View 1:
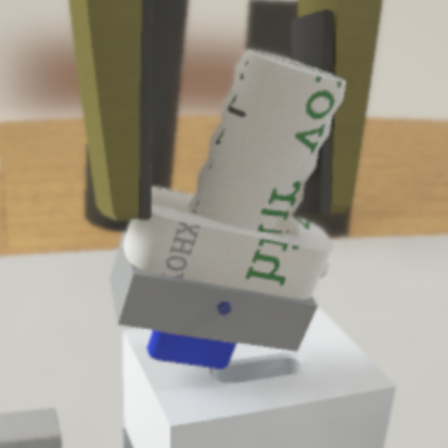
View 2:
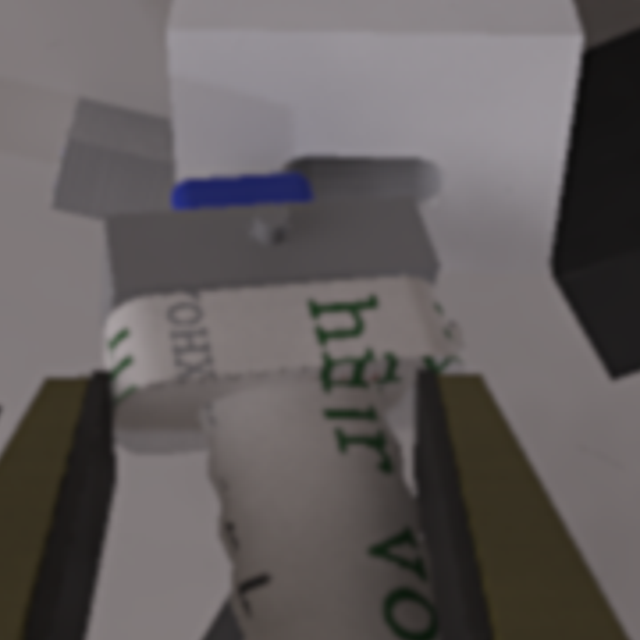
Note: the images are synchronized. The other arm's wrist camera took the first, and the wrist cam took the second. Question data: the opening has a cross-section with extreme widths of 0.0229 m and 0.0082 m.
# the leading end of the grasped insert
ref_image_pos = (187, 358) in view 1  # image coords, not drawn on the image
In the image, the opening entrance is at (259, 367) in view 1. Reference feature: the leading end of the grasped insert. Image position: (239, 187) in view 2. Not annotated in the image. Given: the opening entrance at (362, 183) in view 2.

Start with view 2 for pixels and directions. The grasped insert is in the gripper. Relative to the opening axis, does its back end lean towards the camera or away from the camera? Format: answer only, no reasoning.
Away
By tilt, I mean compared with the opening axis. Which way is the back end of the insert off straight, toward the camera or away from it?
Away from the camera, by 7°.
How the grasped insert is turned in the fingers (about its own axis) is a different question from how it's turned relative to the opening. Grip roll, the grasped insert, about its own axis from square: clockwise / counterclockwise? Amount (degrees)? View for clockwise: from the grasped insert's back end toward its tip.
7° clockwise
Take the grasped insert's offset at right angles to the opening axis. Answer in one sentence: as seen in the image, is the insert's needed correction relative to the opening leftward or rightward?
Its needed correction is rightward.
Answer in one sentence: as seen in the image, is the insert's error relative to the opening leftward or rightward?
Its error is leftward.
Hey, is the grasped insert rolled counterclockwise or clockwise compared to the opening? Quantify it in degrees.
6° clockwise
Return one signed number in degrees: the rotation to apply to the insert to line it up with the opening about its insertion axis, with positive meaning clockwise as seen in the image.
-6
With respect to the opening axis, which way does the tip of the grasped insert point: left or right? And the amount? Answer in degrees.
14° left
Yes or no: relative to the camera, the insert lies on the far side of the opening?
No
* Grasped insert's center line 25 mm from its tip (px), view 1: (221, 266)
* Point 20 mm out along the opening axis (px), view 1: (265, 292)
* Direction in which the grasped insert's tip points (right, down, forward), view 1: [-0.33, 0.82, 0.46]
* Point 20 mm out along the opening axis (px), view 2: (365, 278)
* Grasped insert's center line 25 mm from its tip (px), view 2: (273, 327)
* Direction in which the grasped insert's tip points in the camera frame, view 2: [-0.19, -0.64, 0.74]
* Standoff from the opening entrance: 4.1 mm
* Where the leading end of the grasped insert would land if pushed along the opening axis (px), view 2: (241, 169)
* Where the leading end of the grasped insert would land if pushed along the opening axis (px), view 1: (186, 373)
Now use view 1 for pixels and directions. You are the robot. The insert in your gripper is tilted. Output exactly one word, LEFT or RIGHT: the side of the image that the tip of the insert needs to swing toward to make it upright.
RIGHT
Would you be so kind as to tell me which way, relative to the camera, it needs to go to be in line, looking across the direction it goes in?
Away from the camera
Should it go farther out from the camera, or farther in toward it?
Farther out from the camera, 4.7 mm.
